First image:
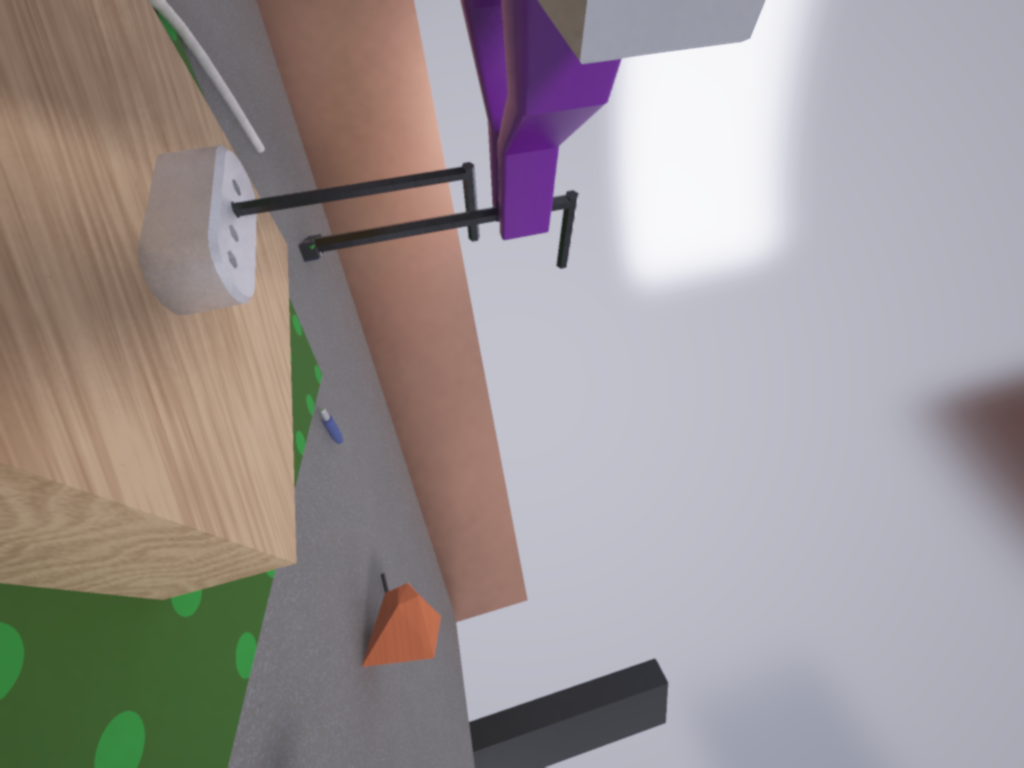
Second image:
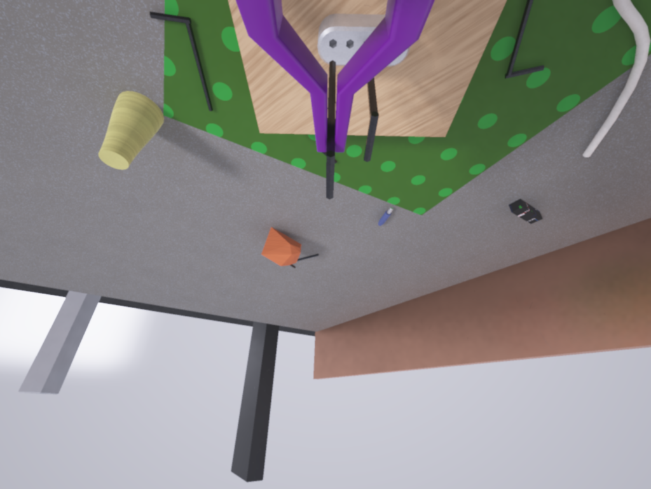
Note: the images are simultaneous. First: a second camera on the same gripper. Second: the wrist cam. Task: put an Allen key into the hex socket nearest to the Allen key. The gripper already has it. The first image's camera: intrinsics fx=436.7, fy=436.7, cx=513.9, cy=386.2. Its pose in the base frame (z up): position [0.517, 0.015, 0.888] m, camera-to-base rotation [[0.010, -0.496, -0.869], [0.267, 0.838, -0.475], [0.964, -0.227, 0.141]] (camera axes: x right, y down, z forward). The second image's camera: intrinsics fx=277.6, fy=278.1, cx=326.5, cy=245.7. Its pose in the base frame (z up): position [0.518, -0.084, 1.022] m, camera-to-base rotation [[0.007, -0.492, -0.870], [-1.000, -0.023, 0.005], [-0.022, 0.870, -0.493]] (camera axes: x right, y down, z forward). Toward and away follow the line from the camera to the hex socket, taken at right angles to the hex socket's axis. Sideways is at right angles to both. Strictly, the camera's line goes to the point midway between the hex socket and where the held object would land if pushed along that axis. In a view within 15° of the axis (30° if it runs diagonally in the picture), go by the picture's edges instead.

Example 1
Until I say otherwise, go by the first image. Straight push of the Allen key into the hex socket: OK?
Yes. It's lined up and straight, so guide it straight in.
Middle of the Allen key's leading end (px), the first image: [316, 245]
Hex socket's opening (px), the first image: [232, 259]
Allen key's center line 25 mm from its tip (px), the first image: [411, 228]
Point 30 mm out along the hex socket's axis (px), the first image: [352, 238]
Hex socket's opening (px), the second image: [333, 43]
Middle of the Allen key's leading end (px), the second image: [332, 63]
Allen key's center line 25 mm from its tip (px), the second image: [332, 91]
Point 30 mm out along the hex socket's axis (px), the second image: [332, 73]
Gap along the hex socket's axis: 20.7 mm
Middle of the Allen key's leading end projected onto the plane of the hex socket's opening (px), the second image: [333, 44]
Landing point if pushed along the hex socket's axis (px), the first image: [232, 260]
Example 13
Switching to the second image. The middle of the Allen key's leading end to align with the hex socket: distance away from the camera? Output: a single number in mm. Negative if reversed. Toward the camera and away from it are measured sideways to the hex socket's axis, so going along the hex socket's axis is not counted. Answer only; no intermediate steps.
-0.2
